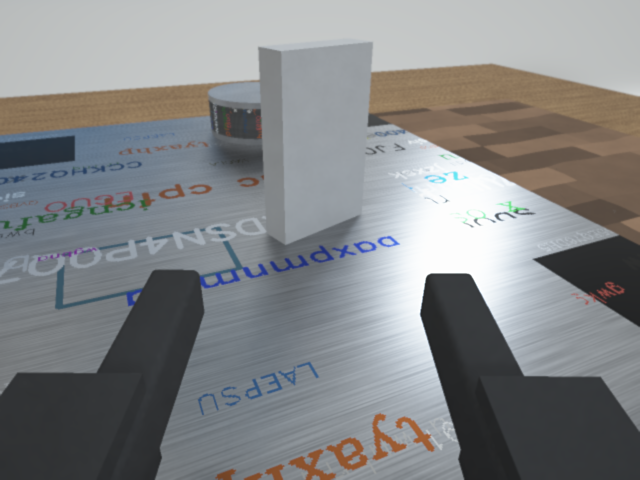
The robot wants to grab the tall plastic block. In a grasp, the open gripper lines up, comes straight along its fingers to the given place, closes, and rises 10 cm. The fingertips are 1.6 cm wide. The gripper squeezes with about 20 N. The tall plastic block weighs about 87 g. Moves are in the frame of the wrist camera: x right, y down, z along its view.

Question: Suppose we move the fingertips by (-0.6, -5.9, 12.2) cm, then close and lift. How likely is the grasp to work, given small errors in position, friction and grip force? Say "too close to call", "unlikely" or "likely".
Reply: likely
